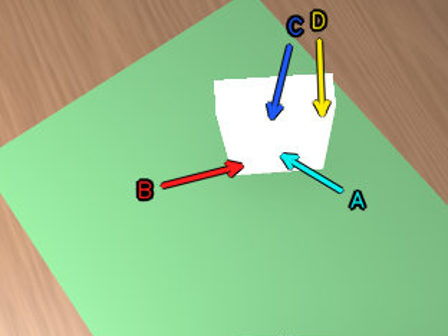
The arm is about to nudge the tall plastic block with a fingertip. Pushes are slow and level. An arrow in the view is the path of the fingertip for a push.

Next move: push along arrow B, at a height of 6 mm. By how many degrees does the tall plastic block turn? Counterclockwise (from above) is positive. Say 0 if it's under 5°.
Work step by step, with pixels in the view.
The push goes from (163, 185) to (240, 166).
In the view, it goes mostly right.
The center of mass is at (276, 130). Projected to the push's height, it's at (277, 156).
The push's line passes through the center of mass.
Pushing right, through the center of mass, slides it with almost no turn.
Answer: 0
